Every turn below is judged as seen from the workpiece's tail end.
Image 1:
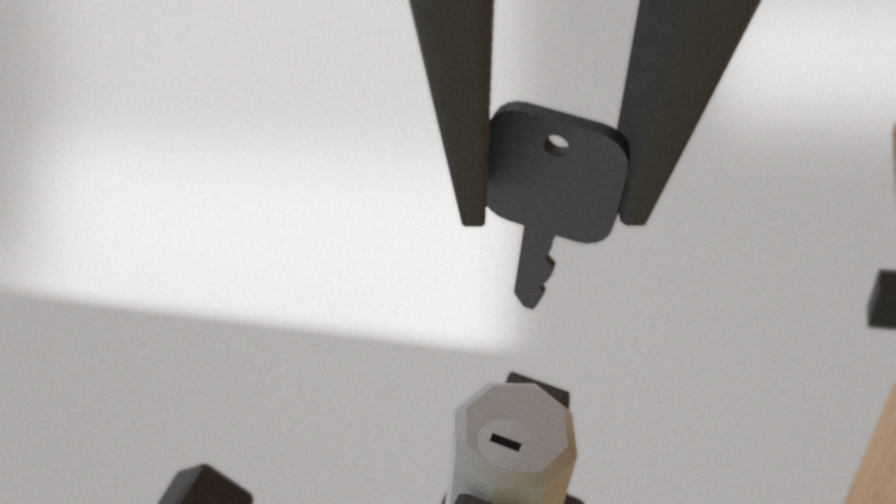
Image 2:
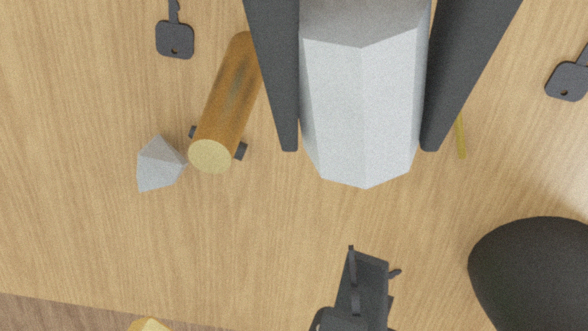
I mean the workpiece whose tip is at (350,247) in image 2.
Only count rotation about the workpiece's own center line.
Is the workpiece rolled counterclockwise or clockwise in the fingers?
clockwise
